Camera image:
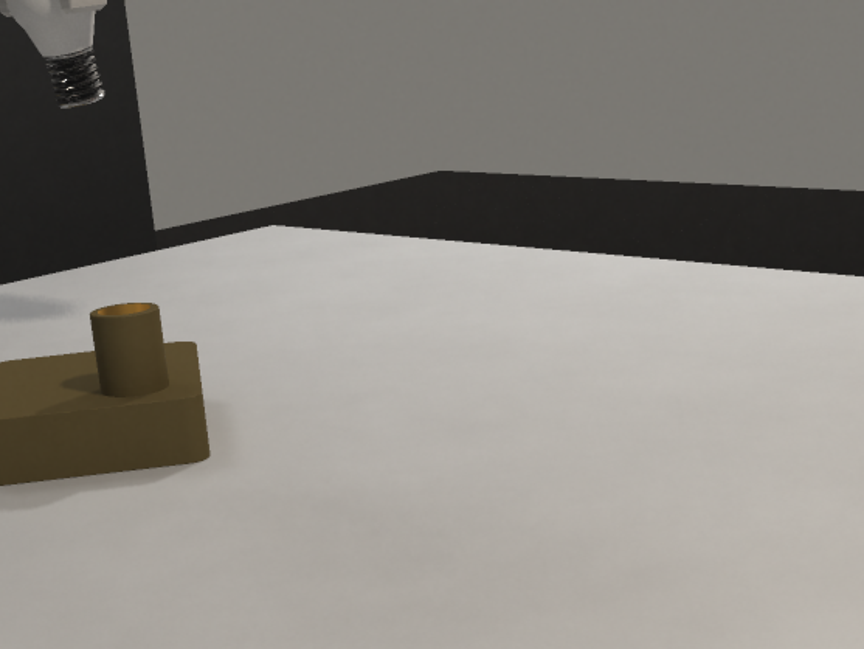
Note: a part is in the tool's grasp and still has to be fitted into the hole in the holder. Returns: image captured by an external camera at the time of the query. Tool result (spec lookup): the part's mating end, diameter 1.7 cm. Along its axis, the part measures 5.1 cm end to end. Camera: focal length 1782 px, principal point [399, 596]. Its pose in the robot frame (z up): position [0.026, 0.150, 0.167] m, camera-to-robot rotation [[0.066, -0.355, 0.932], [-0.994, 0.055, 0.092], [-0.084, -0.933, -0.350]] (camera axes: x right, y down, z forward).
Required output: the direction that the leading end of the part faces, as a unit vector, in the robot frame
[0.14, -0.09, -0.99]
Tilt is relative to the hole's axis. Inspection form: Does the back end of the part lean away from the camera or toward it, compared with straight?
The back end leans 7° toward the camera.
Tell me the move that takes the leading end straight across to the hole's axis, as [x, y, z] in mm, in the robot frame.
[0.4, -4.5, 0.0]
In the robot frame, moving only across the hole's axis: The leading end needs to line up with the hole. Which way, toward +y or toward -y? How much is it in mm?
4.5 mm -y
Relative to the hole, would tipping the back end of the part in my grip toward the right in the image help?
Yes
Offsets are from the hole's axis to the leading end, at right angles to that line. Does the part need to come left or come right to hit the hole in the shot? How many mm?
Right, 4.5 mm
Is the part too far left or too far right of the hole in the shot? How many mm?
Left, 4.5 mm
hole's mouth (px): [124, 309]
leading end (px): [81, 101]
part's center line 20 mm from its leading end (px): [64, 40]
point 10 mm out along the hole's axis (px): [120, 280]
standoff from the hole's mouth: 70.6 mm
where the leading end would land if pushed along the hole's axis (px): [111, 310]
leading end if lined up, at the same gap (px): [94, 99]
